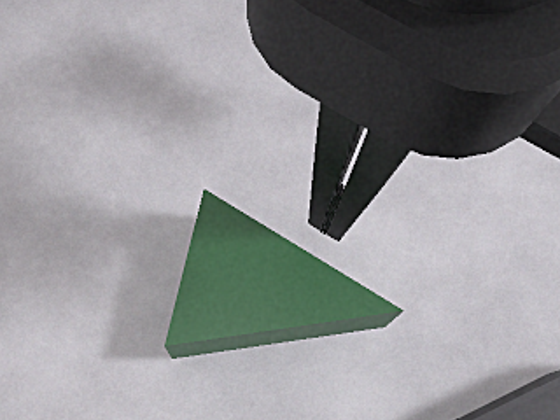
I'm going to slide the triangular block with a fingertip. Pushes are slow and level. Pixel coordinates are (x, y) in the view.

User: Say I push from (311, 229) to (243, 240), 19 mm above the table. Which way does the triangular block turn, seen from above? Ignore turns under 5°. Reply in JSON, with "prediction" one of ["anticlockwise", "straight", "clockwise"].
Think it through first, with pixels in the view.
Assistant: In the view, it goes mostly left.
The center of mass is at (255, 290).
The push's line passes above the center of mass.
Pushing left, above the center of mass, turns it counterclockwise.
Answer: {"prediction": "anticlockwise"}
